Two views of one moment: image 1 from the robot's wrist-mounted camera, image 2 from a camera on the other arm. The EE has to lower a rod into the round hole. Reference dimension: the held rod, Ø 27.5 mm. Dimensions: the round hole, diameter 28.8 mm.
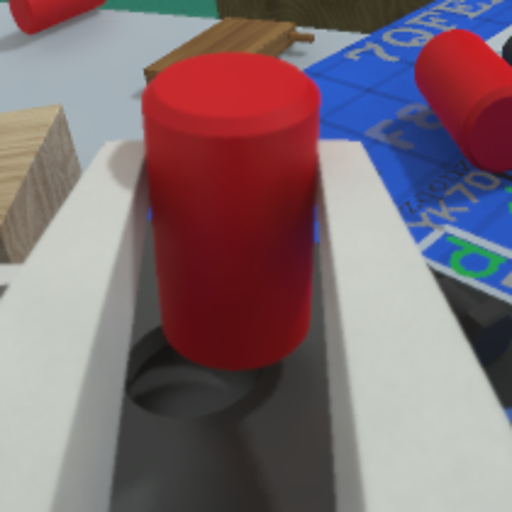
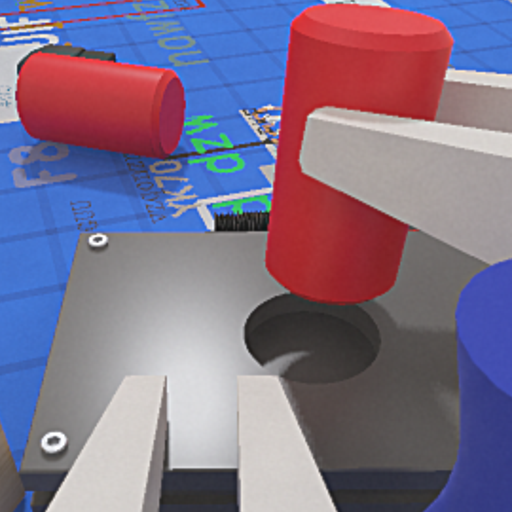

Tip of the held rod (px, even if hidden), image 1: [236, 324]
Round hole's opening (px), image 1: [193, 362]
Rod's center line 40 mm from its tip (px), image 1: [231, 137]
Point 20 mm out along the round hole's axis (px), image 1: [170, 285]
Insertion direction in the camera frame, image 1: [0.15, 0.88, 0.46]
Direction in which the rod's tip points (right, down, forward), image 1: [0.00, 0.88, 0.47]
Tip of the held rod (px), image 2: [328, 274]
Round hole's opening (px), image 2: [311, 334]
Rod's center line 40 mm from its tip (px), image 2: [363, 77]
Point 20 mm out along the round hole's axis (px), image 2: [320, 256]
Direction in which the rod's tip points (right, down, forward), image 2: [-0.07, 0.80, 0.60]
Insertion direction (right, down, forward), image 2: [0.00, 0.71, 0.70]
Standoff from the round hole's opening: 8.5 mm
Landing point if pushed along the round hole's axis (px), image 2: [325, 305]
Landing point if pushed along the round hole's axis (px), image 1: [243, 356]

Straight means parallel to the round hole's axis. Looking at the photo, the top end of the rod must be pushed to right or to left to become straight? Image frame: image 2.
left

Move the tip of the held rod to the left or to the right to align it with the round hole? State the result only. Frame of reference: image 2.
Left

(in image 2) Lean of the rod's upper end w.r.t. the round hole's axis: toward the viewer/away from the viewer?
Away

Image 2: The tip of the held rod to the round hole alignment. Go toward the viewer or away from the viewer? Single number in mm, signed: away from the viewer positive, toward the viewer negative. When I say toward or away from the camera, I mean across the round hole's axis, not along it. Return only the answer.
-9.8
